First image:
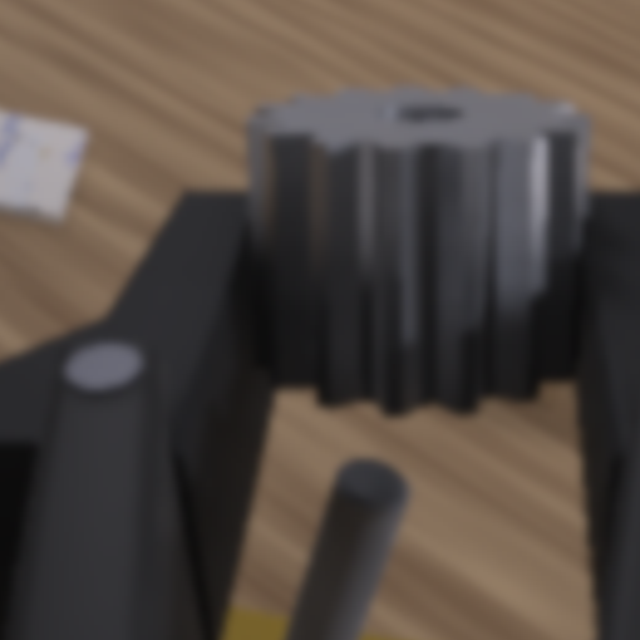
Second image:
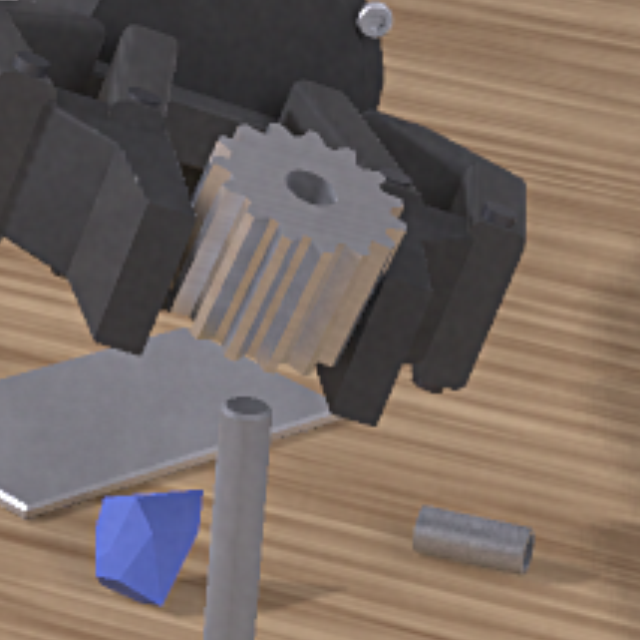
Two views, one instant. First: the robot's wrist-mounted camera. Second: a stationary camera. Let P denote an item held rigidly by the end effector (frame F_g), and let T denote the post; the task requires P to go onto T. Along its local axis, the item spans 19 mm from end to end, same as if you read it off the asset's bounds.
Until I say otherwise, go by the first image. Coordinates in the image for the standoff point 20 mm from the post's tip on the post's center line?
(441, 283)
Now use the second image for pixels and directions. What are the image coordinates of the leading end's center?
(253, 306)
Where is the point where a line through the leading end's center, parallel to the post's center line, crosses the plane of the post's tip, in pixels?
(246, 405)
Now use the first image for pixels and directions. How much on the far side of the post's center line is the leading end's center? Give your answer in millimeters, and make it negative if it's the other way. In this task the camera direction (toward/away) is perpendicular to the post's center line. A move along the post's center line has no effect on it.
0.0
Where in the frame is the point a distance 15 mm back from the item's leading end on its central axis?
(418, 164)
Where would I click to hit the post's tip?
(374, 479)
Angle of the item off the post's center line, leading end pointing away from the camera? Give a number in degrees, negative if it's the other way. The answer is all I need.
-13
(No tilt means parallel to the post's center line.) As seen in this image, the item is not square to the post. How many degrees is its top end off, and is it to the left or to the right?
18 degrees, to the left
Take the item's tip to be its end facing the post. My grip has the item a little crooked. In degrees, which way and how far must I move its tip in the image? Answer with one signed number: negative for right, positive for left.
18°
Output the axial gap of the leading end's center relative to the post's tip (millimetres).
13.1 mm
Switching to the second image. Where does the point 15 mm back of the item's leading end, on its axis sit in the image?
(299, 212)
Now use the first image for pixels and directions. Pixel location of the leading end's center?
(418, 355)
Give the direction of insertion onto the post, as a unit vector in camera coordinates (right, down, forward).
[-0.29, 0.84, 0.46]
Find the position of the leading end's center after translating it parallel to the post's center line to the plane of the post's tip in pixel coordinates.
(375, 479)
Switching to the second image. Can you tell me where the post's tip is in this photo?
(246, 405)
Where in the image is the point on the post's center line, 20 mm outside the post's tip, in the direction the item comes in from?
(258, 254)
